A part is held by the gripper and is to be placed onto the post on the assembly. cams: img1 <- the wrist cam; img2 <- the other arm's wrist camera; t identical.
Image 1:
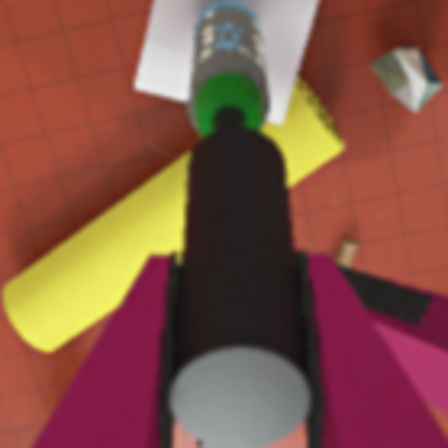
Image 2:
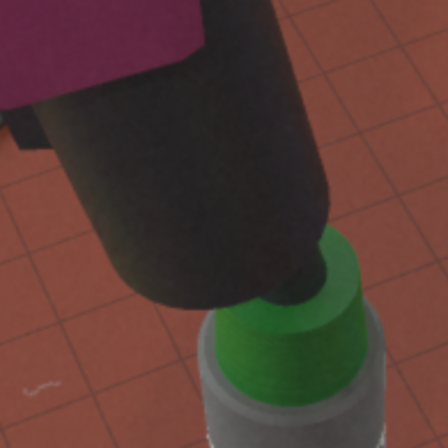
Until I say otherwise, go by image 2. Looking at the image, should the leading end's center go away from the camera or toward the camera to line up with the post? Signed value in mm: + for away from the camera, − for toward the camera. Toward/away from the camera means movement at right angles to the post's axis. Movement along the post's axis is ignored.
+1.8
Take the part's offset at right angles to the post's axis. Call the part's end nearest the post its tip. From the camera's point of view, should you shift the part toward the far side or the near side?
The far side
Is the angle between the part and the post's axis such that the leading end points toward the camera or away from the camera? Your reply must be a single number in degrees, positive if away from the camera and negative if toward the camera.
+1
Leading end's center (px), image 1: (237, 169)
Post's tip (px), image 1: (229, 133)
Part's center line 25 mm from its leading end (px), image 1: (238, 257)
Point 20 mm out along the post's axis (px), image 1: (230, 176)
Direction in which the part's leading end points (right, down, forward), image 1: [0.00, -0.56, 0.83]
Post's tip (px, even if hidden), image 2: (283, 223)
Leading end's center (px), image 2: (216, 214)
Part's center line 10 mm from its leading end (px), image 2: (182, 128)
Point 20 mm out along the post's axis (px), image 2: (272, 35)
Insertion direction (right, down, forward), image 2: [0.01, 0.57, 0.82]
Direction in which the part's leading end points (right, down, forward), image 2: [0.18, 0.53, 0.83]
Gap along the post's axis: 3.9 mm
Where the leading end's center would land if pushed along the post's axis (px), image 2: (220, 247)
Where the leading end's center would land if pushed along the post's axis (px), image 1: (236, 161)
